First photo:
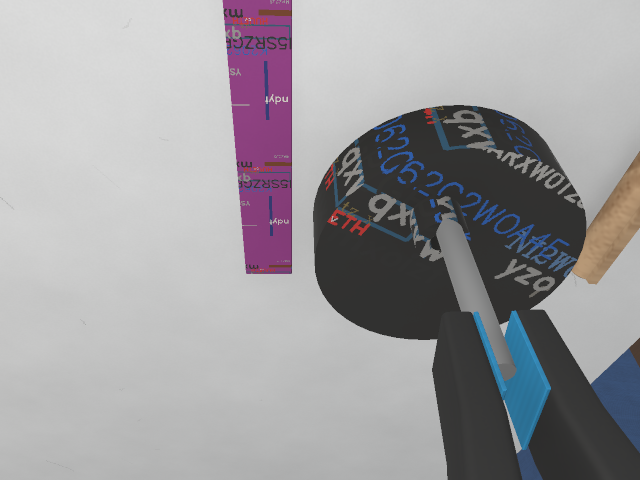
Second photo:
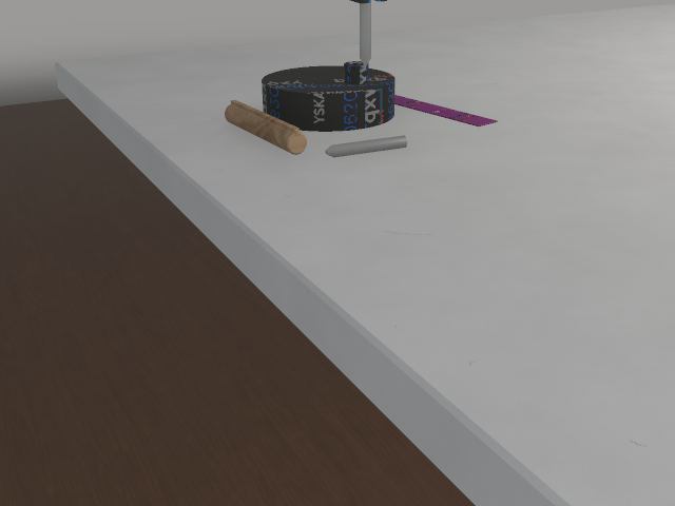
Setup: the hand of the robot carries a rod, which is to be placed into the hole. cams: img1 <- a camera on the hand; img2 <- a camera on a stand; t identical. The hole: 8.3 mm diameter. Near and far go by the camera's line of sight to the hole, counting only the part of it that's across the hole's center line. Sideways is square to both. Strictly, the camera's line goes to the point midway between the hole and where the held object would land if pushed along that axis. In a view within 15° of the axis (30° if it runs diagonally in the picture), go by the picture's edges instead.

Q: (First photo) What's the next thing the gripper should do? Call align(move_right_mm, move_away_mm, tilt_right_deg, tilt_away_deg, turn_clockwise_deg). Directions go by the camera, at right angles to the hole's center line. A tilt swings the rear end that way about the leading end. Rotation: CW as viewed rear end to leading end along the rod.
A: align(-2.7, 8.9, -2, 1, 0)
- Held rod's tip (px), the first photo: x=445, y=221
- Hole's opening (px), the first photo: x=442, y=242
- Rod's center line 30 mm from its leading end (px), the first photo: x=470, y=292
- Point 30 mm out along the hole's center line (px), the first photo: x=463, y=314
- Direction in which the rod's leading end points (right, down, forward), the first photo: [-0.05, -0.68, 0.74]
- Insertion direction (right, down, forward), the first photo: [-0.02, -0.69, 0.72]
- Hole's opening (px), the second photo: x=356, y=63
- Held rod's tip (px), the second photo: x=365, y=64
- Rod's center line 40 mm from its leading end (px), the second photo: x=365, y=7
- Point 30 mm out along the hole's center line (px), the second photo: x=356, y=21
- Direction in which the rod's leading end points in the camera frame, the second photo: [0.01, 0.90, 0.43]
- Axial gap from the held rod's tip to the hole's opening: 0.2 mm
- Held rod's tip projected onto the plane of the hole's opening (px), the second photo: x=365, y=65
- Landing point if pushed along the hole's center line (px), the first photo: x=445, y=221
